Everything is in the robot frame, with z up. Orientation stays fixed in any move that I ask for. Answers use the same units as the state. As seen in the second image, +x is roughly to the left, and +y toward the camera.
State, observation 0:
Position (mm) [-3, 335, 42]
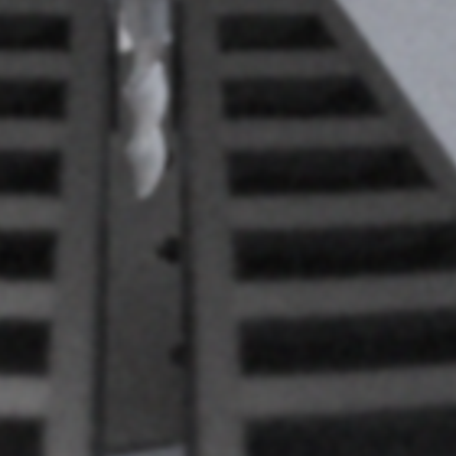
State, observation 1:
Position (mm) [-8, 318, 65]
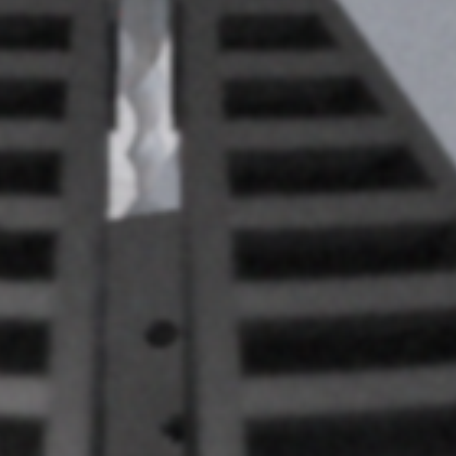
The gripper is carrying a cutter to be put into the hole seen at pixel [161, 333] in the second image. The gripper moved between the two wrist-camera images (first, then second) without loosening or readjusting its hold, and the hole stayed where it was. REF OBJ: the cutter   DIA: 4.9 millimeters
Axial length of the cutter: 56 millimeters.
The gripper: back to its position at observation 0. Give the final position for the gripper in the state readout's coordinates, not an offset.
[-3, 335, 42]
